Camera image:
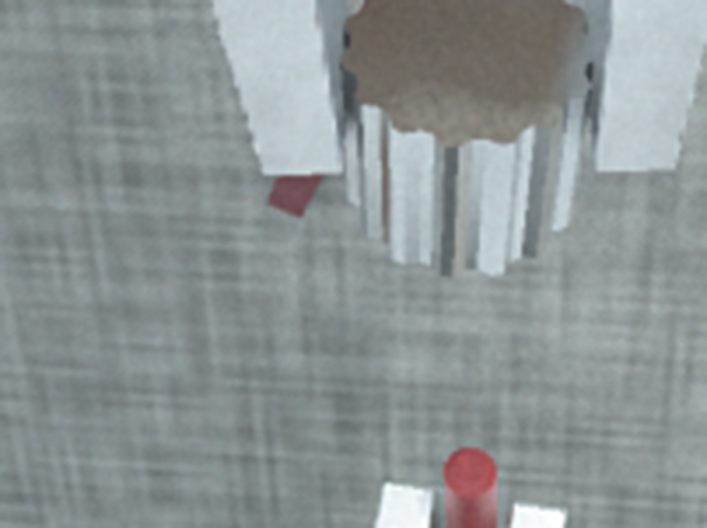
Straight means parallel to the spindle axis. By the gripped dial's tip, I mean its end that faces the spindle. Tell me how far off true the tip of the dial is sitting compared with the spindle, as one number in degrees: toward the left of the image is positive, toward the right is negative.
2°

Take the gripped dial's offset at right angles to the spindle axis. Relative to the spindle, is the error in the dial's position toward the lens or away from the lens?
Away from the lens

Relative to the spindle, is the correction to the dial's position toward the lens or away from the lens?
Toward the lens
